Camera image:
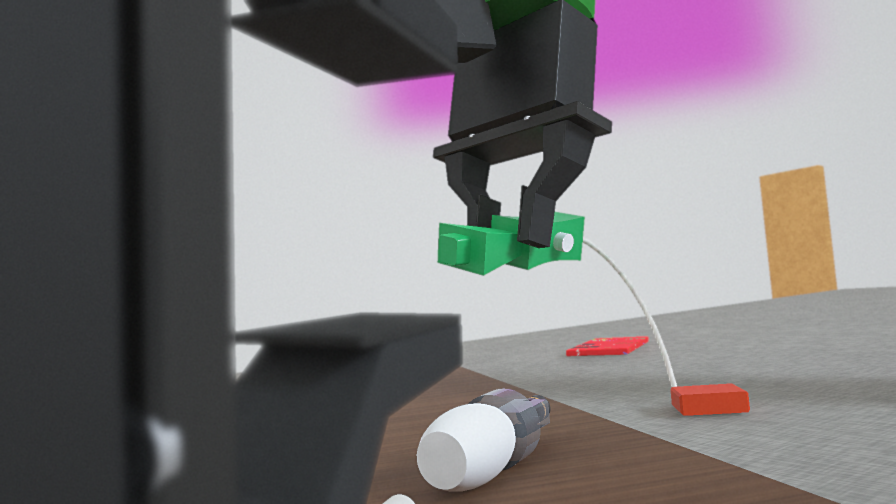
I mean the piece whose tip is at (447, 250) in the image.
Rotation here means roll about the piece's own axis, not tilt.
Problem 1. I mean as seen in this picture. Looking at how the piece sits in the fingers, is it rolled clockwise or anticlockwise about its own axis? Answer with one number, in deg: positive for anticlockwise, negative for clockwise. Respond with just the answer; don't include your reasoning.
-16
